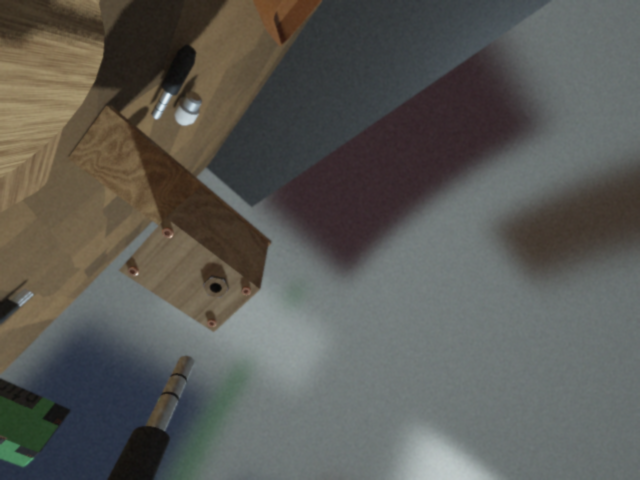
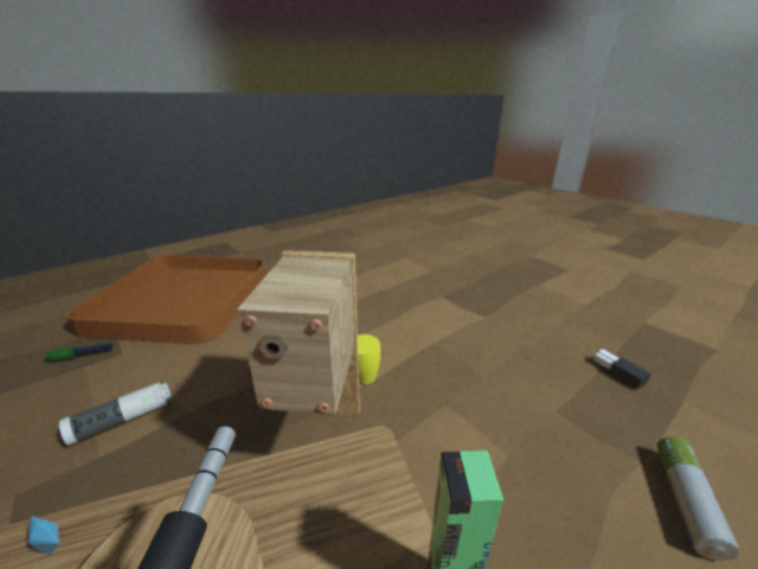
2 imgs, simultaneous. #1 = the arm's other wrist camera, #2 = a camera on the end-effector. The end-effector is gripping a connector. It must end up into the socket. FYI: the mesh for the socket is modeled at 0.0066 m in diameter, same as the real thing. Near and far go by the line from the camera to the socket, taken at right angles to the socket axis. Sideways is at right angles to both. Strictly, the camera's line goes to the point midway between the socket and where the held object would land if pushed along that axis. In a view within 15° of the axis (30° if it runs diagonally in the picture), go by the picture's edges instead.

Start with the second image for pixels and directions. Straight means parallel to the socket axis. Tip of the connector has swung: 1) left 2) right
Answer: 1
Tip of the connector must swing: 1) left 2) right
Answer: 2
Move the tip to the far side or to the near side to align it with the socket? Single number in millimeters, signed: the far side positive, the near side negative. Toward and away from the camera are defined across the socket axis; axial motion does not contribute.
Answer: 2.6
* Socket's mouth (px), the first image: (215, 287)
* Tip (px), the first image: (187, 359)
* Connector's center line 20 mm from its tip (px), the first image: (165, 406)
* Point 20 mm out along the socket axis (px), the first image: (206, 310)
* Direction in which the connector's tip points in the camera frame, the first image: [0.00, -0.47, 0.88]
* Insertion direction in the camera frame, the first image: [-0.08, -0.41, 0.91]
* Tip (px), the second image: (226, 431)
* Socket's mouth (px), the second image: (272, 348)
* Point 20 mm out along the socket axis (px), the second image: (255, 377)
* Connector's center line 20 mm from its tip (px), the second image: (201, 487)
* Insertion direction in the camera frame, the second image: [0.10, -0.46, 0.88]
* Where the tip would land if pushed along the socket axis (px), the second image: (276, 345)
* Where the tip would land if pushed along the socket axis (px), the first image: (215, 292)
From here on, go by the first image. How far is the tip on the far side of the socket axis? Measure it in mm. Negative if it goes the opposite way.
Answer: 2.6
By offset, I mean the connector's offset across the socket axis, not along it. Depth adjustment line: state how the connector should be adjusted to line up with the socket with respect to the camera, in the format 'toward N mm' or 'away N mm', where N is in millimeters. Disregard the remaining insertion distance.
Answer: toward 2.6 mm
